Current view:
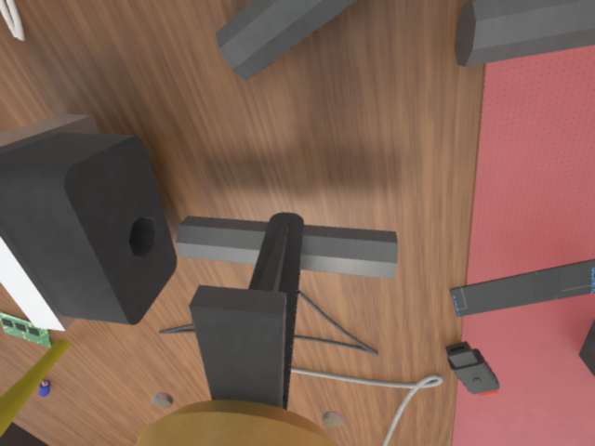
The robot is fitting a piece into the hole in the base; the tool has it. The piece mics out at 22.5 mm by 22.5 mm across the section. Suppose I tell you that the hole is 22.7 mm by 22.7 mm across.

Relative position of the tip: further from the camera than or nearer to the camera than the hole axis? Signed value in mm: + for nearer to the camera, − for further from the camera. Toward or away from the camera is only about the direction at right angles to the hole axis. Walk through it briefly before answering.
Tip at (188, 237), hole at (144, 236)
Gap along the axis ≈ 27.0 mm
Pushed straight in, it lands at (142, 233)
Its miss has a component of 2.0 px nearer to the camera
Scale that way ≈ 1.09 px/mm
Offset = 2.0 / 1.09 = 1.8 mm
=> 1.8
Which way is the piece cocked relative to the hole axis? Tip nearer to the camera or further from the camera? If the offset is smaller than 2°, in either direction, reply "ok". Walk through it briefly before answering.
If it were straight, the piece would be seen about 64° from end-on
It's seen about 60° from end-on
Its tail end leans 64 - 60 = 4° nearer to the camera, so its tip points further from the camera
=> Further
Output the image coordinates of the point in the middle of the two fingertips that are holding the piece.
(287, 233)
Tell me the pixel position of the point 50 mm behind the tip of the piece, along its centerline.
(275, 245)
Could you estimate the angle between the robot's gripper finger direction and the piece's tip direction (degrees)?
84°
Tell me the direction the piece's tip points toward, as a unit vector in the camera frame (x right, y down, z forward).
[-0.98, -0.07, 0.17]
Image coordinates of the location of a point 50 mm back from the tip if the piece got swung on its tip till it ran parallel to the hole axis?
(277, 244)
